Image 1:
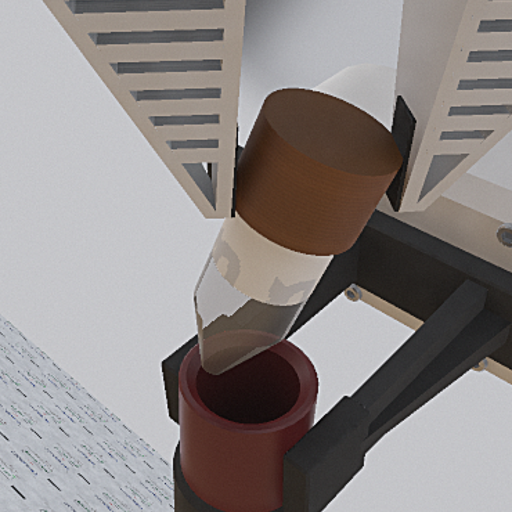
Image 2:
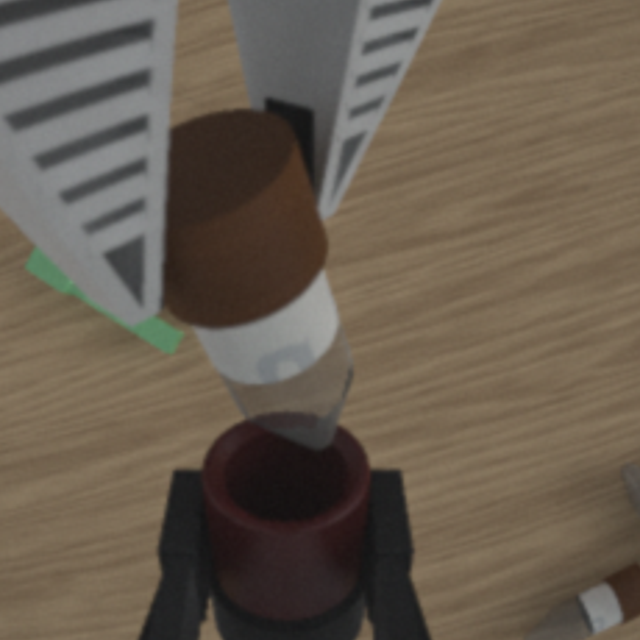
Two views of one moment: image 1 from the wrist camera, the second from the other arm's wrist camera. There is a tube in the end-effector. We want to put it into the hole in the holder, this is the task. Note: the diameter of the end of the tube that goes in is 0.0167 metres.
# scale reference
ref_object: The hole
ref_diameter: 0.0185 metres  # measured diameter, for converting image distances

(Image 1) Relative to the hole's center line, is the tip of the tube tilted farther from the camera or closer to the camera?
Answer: Farther

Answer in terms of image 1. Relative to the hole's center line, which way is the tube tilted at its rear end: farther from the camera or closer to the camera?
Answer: Closer
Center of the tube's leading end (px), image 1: [212, 365]
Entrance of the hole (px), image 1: [248, 376]
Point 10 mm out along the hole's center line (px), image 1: [250, 335]
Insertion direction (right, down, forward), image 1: [0.02, 0.80, 0.60]
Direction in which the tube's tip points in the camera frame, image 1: [-0.29, 0.73, 0.62]
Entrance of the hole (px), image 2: [285, 466]
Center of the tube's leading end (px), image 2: [319, 437]
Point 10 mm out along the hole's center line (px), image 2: [284, 416]
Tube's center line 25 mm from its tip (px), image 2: [270, 327]
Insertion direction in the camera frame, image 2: [0.02, 0.85, 0.53]
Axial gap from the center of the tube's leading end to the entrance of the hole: 2.0 mm
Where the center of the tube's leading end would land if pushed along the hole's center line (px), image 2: [319, 446]
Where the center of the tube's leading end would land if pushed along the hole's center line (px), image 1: [212, 373]

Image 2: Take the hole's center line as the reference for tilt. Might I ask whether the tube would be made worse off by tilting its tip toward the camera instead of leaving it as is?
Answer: No

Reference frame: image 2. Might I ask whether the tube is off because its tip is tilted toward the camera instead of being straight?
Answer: No
